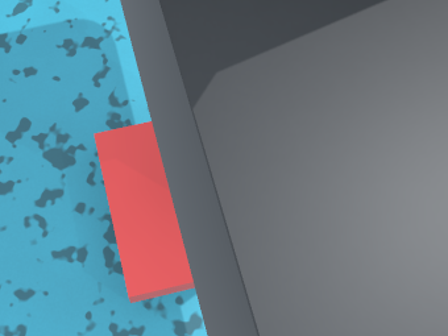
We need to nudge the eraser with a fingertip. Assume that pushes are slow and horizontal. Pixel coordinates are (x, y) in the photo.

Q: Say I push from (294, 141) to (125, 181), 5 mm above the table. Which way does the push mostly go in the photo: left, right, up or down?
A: left

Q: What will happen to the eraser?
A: It slides, and turns counterclockwise by about 40° (seen from above).
